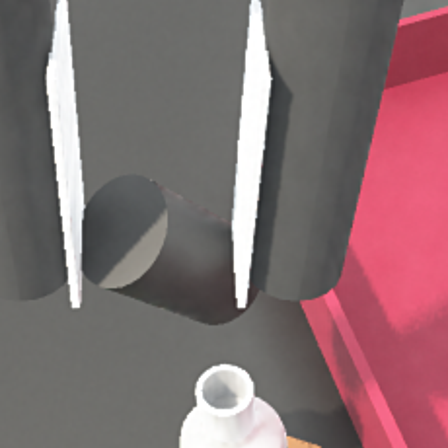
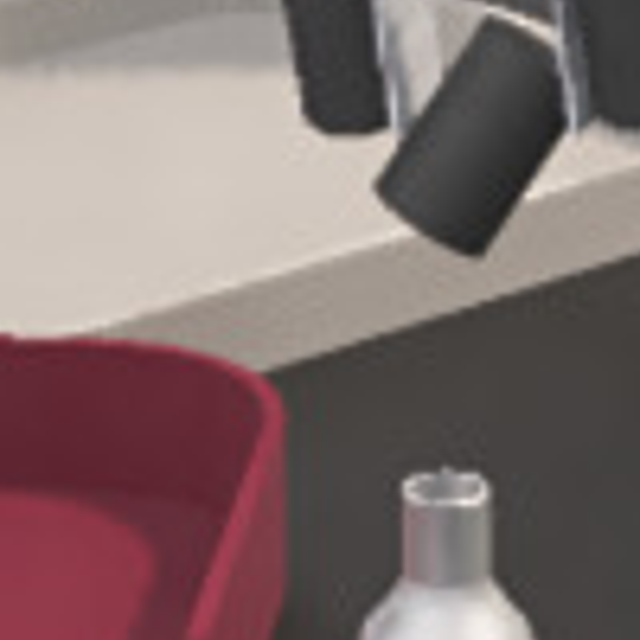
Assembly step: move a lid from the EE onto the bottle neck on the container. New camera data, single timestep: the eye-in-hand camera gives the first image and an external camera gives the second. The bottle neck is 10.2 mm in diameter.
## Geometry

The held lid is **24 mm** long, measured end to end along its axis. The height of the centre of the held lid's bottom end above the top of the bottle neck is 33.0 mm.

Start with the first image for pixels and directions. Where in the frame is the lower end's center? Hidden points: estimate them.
(220, 275)
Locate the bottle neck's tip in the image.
(224, 389)
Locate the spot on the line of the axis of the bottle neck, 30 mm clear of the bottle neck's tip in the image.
(208, 291)
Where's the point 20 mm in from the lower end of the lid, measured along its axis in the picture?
(138, 239)
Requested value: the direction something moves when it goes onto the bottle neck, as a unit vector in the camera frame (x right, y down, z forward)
[0.14, 0.61, 0.78]
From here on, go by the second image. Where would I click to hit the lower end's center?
(426, 222)
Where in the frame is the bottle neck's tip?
(445, 488)
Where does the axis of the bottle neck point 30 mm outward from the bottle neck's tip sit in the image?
(445, 247)
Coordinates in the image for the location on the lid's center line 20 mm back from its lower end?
(522, 79)
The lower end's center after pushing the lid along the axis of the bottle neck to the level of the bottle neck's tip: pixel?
(427, 487)
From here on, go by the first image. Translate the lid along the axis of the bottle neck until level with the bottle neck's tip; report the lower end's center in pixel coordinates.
(235, 385)
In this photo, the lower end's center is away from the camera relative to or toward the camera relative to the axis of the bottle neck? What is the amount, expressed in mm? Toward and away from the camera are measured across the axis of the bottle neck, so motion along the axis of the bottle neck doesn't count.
away, 0.5 mm
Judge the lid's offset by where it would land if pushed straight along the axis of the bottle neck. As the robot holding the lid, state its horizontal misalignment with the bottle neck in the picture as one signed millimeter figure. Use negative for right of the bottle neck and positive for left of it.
-2.1 mm
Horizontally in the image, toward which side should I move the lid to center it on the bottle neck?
The left.
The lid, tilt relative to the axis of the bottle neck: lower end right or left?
right
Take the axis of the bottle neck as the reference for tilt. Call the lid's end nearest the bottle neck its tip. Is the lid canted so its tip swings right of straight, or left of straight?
Right
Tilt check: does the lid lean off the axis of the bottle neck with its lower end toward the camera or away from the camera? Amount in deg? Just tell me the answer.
away, 15°
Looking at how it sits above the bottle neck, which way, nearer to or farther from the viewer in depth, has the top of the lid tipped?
Toward the viewer
